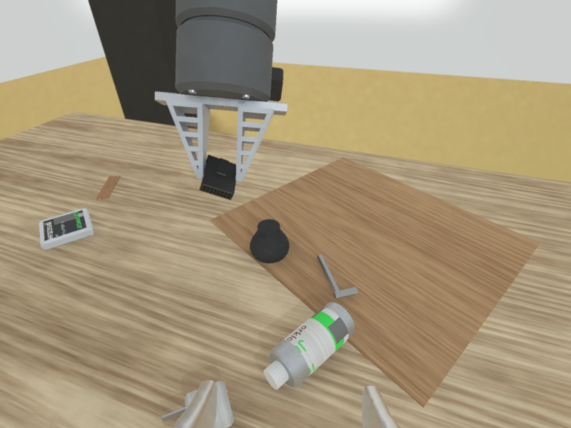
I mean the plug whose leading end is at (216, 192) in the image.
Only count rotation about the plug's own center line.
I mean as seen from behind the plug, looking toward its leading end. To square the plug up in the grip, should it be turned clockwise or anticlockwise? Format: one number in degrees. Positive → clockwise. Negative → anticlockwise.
20

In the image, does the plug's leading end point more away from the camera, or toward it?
toward

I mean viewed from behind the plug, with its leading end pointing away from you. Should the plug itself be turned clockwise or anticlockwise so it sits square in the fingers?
clockwise

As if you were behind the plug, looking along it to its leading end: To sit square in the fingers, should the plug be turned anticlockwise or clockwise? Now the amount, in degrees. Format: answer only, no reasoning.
clockwise, 20 degrees
